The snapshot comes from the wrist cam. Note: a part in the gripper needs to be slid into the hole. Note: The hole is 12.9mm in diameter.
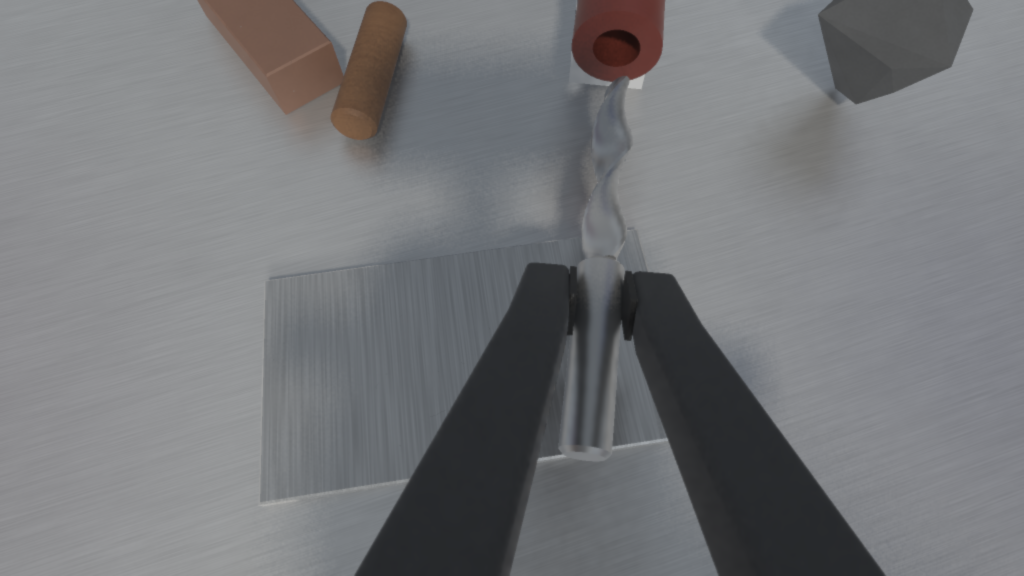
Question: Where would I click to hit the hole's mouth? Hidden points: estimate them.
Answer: [616, 48]

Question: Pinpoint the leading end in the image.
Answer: [616, 89]

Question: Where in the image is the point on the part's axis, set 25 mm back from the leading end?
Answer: [609, 166]

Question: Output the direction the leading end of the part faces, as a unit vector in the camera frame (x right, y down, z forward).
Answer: [0.14, -0.90, 0.42]

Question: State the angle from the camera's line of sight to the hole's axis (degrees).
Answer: 43°

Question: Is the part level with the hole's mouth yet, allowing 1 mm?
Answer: No

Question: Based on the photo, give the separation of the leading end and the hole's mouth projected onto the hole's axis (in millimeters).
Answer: 14.3 mm

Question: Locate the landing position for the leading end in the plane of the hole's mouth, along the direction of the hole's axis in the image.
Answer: [620, 49]

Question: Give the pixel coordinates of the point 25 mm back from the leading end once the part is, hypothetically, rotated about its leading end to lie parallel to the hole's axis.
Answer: [609, 166]

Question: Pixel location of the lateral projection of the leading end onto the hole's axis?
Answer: [612, 88]

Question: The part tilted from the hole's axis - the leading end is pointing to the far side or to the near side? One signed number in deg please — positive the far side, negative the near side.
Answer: 0

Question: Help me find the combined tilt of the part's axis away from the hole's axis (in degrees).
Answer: 0°
